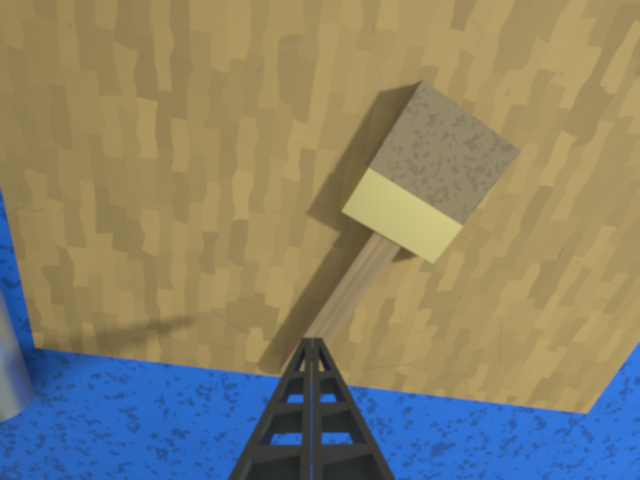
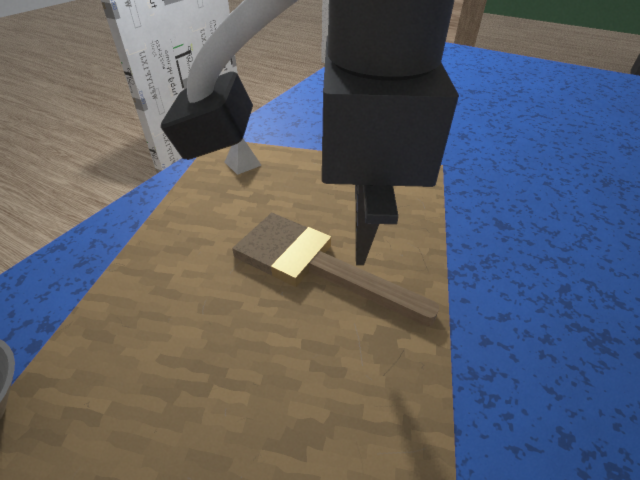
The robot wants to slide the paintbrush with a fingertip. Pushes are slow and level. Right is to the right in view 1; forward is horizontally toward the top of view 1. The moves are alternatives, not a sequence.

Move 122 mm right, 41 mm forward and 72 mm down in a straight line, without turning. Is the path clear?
No.

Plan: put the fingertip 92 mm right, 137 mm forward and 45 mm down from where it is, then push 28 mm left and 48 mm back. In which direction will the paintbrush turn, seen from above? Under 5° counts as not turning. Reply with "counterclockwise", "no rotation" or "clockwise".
no rotation

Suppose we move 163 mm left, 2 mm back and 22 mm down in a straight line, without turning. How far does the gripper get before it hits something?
All the way

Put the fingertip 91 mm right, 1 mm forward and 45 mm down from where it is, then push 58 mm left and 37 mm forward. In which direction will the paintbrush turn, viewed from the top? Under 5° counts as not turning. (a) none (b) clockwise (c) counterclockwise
b

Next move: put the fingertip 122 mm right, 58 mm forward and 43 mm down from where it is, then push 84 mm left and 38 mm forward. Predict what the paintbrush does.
It slides, and turns counterclockwise by about 35° (seen from above).

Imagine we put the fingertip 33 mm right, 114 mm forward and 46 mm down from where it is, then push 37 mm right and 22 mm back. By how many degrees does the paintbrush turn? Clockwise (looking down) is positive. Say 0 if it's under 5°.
15

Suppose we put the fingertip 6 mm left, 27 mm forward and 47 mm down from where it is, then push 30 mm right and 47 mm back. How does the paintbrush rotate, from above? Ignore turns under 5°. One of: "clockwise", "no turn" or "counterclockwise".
counterclockwise

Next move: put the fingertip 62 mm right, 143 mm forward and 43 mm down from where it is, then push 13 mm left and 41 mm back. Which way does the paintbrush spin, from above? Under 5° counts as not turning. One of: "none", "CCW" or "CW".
none

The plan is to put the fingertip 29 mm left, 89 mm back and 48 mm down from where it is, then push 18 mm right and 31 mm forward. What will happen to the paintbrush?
It slides along with almost no turn.

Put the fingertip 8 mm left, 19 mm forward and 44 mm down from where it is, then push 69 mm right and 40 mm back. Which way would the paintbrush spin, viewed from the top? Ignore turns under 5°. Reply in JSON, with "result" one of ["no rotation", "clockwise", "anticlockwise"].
{"result": "anticlockwise"}

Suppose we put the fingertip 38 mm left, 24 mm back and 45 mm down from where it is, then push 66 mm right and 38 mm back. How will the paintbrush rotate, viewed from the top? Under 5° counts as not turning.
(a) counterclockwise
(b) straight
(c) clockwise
a

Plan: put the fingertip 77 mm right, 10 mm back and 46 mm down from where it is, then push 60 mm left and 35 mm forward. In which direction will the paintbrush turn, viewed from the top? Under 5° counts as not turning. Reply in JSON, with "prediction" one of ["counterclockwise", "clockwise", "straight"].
{"prediction": "clockwise"}

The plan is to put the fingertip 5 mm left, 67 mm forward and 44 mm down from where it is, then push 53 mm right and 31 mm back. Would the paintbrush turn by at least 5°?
No
